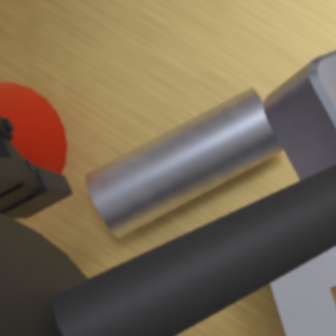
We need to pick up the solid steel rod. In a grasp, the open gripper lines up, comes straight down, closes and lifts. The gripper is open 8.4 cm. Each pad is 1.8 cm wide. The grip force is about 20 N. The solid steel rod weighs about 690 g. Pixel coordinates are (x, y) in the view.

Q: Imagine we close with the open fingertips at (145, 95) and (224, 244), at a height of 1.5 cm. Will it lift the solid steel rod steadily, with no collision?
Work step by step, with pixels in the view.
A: Way in: clear.
The fingers overlap it by 2.0 cm from their tips.
Width at the pads: 3.4 cm
Once gripped, the pads press on it head-on.
Weight: about 690 g
Center of mass: (186, 161), 0.3 cm horizontally from the middle of where it's gripped
The pads can hold that.
Answer: Yes.
